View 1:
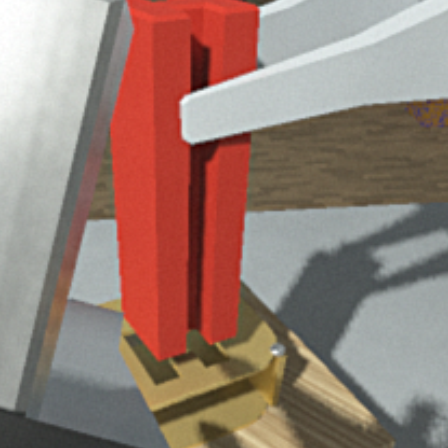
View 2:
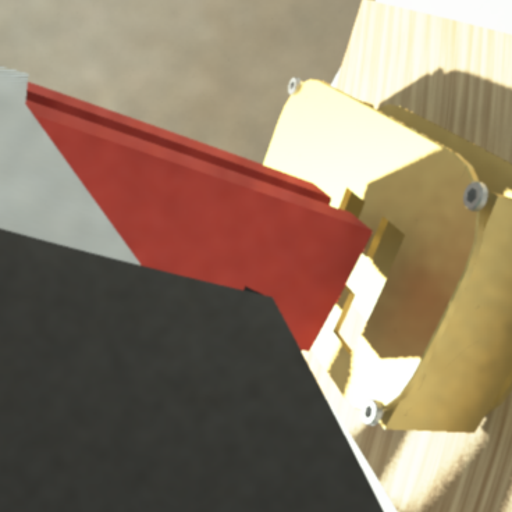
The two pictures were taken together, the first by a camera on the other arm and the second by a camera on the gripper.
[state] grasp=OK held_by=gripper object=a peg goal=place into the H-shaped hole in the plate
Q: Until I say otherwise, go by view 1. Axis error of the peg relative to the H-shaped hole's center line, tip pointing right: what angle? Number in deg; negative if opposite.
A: 1

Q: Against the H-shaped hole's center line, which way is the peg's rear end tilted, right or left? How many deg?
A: Left, 1°

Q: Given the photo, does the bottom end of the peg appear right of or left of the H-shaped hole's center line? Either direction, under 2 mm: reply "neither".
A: neither

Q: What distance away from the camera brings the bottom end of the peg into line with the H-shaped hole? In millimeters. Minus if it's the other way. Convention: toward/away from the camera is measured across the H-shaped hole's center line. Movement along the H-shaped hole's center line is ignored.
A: 0.6

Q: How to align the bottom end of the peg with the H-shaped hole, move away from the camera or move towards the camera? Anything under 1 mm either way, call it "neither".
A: neither

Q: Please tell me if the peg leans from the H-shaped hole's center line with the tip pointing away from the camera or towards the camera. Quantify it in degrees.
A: Towards, 5°
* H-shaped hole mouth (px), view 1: [175, 346]
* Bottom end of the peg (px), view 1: [177, 327]
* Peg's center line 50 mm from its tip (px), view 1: [178, 209]
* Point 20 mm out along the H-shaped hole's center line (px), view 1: [175, 307]
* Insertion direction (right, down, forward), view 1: [0.00, 0.73, 0.68]
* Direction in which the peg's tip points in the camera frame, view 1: [0.02, 0.79, 0.61]
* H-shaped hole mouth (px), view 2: [349, 266]
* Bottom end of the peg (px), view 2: [316, 264]
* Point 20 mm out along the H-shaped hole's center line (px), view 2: [283, 253]
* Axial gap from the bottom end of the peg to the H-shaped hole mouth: 10.2 mm
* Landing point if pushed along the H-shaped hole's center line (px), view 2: [349, 270]
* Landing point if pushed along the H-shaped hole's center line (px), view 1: [177, 347]

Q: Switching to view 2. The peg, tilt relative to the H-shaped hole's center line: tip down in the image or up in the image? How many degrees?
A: Down, 4°

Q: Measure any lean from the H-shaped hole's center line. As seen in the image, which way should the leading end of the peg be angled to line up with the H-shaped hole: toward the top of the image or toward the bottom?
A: top
